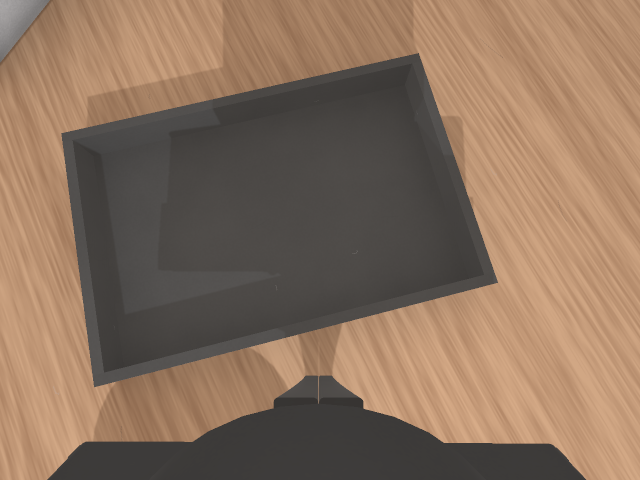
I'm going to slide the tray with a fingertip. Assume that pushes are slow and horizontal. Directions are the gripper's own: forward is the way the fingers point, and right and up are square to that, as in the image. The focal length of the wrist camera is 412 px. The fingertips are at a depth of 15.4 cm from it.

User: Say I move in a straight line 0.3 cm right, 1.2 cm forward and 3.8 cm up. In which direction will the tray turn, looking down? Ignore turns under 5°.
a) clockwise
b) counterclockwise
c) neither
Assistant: b

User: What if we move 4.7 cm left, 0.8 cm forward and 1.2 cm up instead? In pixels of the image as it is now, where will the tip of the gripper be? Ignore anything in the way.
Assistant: (198, 346)
